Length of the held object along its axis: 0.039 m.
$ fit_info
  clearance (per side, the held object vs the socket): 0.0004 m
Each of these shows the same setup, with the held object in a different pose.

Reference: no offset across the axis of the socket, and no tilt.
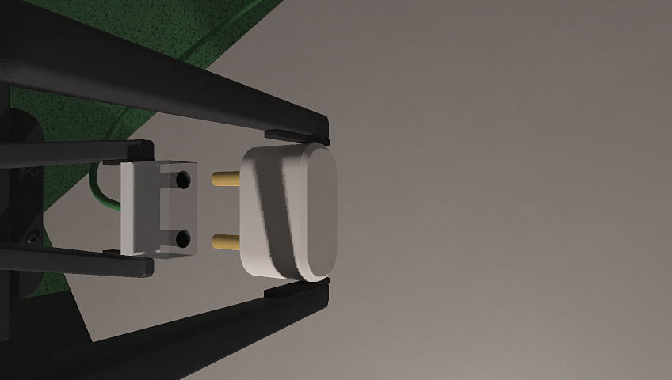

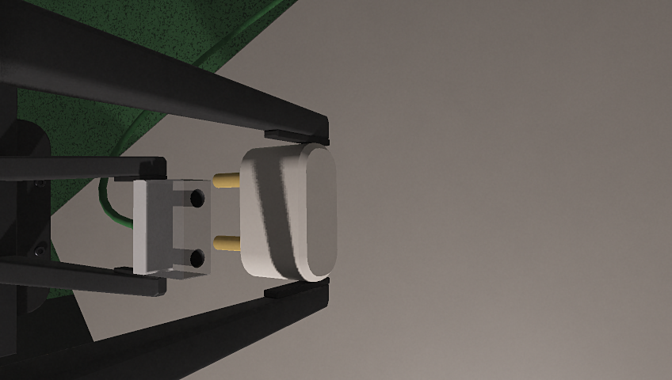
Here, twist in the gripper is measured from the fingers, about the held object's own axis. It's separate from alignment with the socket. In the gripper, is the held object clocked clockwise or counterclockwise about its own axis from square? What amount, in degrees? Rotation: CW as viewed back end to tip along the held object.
0°

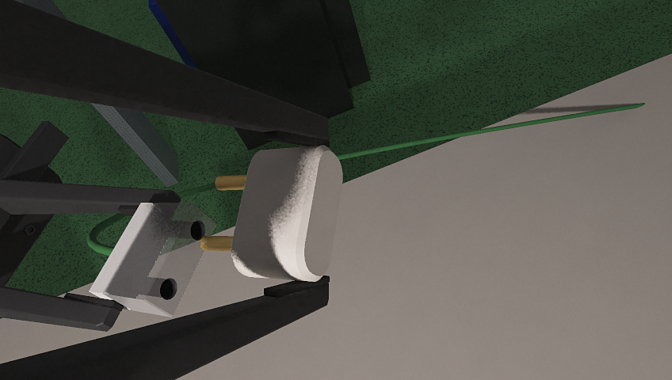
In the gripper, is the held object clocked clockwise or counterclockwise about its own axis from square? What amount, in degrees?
Clockwise, 21°
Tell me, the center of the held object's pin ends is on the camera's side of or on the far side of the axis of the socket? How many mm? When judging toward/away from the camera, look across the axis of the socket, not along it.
Far side, 7.4 mm

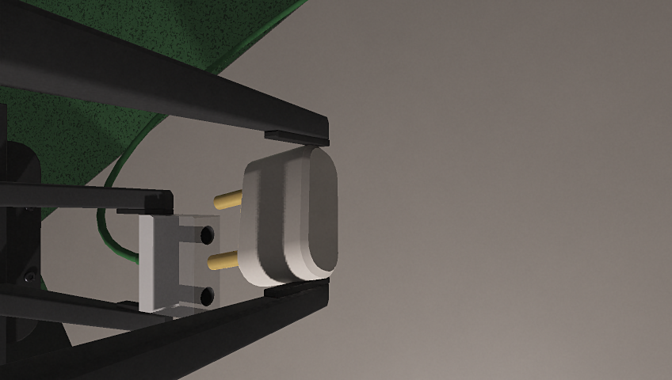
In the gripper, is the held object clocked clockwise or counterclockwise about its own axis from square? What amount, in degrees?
Clockwise, 20°
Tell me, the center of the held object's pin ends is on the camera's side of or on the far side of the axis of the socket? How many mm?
Camera's side, 3.3 mm

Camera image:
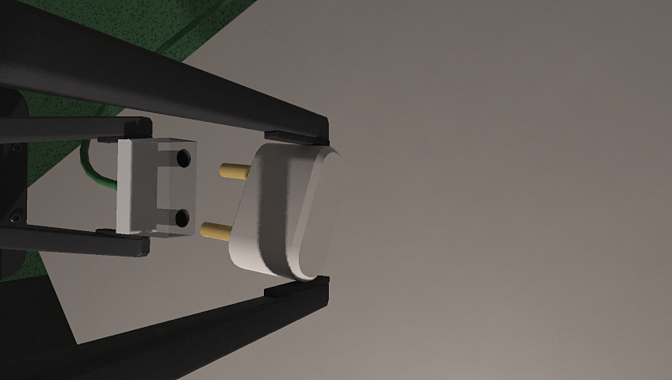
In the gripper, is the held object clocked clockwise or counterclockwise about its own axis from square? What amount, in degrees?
Clockwise, 19°
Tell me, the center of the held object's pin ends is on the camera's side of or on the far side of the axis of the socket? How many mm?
Camera's side, 0.2 mm

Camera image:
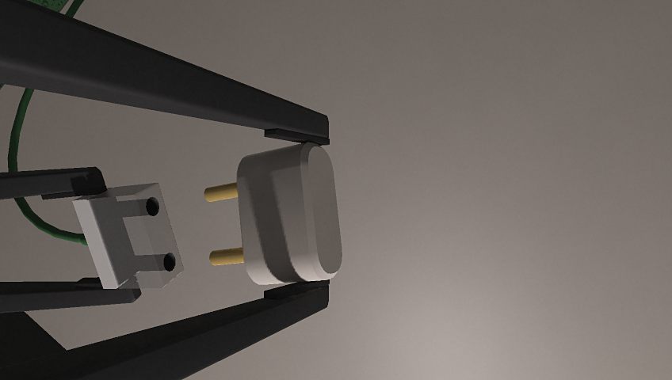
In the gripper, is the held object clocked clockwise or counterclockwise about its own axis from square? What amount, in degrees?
Clockwise, 2°
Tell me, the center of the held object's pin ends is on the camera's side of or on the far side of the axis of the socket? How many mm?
Camera's side, 1.4 mm

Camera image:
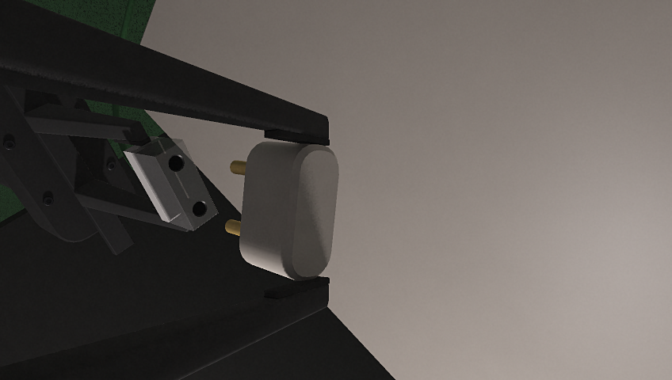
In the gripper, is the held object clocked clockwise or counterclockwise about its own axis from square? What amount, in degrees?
Clockwise, 1°
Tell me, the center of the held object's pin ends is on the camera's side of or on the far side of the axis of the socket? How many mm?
Far side, 2.0 mm

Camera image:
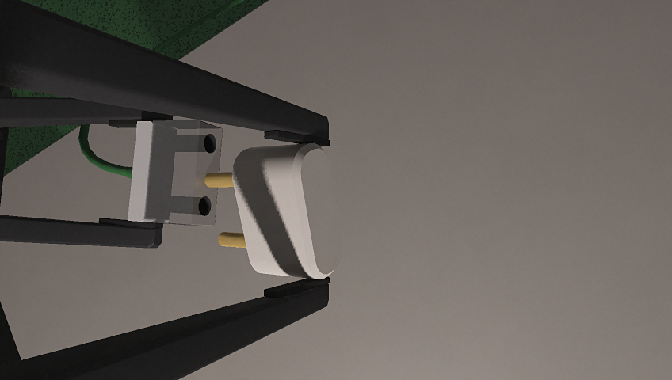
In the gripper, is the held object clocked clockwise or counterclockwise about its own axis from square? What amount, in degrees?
Counterclockwise, 17°
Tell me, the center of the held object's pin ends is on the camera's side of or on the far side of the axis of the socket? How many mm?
Far side, 3.0 mm
